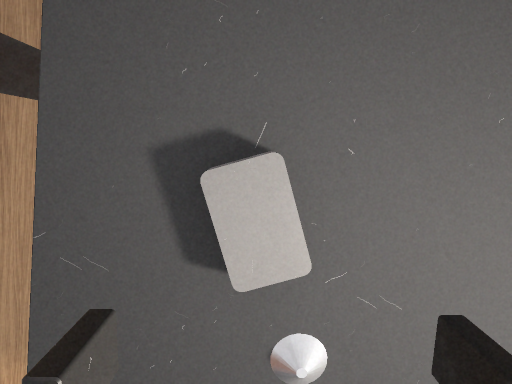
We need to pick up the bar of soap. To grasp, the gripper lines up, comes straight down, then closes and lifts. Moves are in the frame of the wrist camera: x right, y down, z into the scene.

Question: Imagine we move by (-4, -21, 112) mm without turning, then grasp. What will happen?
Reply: The fingers miss it, and close on air.

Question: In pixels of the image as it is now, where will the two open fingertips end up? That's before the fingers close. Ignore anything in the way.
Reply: (184, 231) and (335, 234)

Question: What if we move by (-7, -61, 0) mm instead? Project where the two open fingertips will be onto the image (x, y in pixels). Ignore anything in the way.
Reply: (96, 149) and (412, 157)

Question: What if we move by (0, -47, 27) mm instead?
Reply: (146, 192) and (397, 198)

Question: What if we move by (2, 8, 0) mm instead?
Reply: (124, 363) and (439, 368)

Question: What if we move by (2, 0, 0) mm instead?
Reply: (123, 340) and (438, 344)

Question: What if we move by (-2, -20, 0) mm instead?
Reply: (112, 277) and (428, 283)
